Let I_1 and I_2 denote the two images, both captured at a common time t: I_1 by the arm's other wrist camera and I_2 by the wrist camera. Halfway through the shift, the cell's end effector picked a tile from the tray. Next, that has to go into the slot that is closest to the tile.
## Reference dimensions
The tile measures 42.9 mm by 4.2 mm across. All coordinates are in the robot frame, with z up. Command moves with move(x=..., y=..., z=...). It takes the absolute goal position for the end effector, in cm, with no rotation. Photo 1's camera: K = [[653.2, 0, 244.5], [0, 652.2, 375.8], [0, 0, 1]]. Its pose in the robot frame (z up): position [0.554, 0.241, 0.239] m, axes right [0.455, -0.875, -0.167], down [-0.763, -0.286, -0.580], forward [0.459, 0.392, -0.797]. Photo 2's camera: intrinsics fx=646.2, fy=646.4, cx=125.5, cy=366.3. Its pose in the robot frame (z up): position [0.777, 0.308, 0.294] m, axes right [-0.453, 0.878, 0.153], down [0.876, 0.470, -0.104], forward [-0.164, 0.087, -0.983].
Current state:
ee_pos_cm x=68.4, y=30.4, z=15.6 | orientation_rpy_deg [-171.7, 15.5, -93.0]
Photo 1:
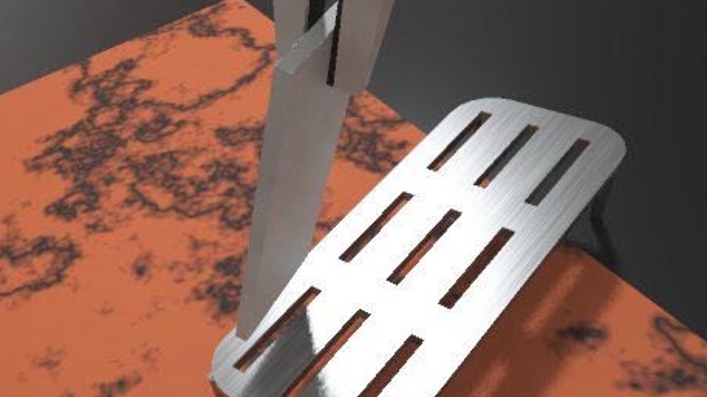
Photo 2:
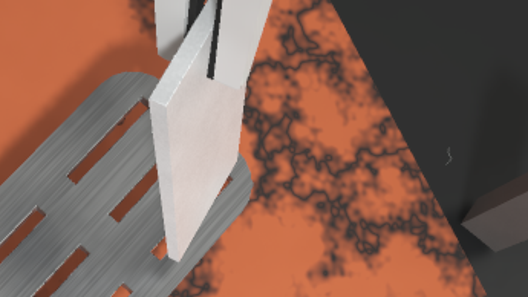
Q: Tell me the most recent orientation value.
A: [-171.7, 15.5, -93.0]
